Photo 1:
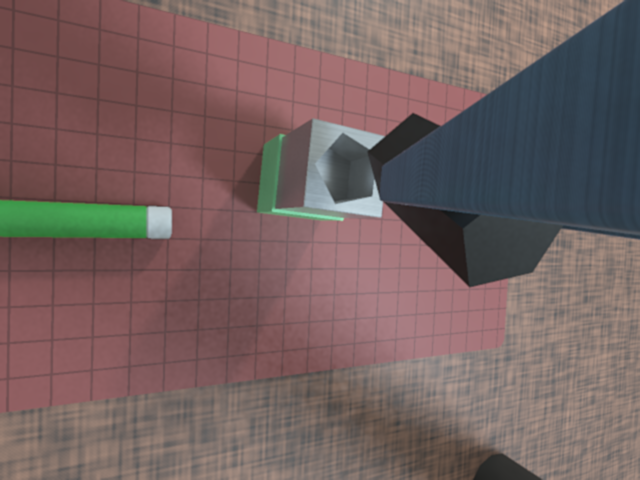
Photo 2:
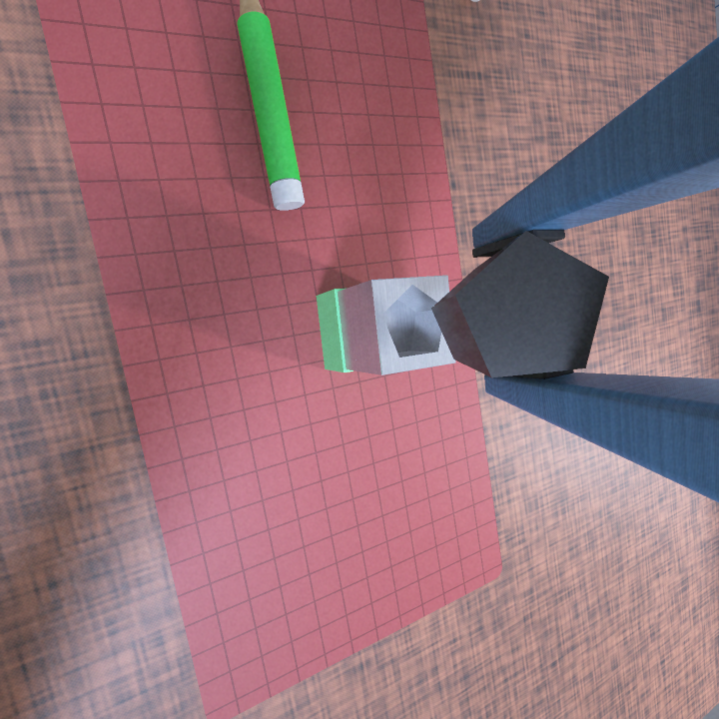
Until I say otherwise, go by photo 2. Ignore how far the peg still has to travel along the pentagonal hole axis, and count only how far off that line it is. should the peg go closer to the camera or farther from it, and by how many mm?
farther from the camera, 1.6 mm

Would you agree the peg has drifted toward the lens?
Yes

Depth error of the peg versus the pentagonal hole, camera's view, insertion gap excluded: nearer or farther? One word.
nearer

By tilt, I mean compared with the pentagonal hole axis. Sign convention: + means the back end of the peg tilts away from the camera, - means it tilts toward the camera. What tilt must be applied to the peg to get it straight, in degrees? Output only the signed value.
+28
